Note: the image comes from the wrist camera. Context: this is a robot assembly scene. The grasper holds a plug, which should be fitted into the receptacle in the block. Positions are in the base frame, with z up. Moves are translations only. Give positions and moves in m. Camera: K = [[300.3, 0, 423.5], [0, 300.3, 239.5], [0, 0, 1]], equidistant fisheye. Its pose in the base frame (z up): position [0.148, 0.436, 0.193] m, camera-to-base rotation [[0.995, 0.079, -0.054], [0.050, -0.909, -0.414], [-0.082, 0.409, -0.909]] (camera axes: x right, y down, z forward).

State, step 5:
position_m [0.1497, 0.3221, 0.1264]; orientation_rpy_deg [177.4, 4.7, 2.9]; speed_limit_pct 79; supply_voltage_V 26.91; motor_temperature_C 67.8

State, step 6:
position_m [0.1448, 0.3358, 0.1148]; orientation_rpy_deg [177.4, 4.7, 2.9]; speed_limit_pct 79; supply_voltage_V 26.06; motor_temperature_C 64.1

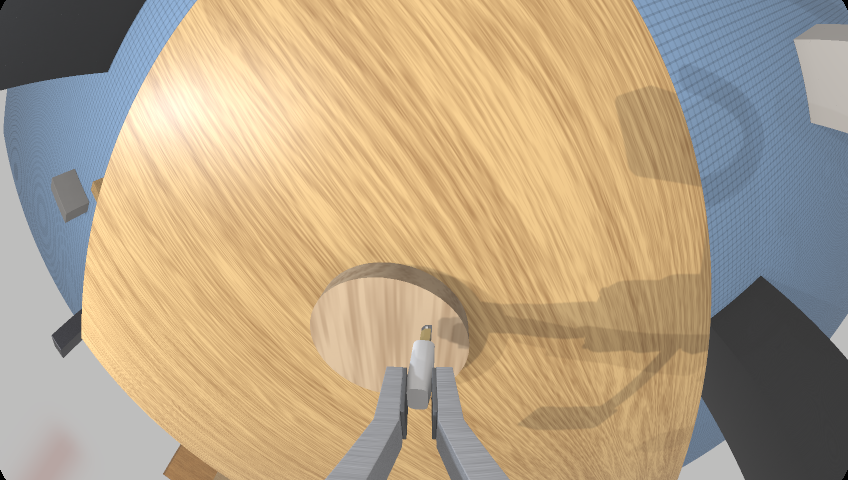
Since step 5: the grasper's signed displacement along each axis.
[-0.0049, 0.0137, -0.0116]
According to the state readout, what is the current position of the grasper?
[0.1448, 0.3358, 0.1148]
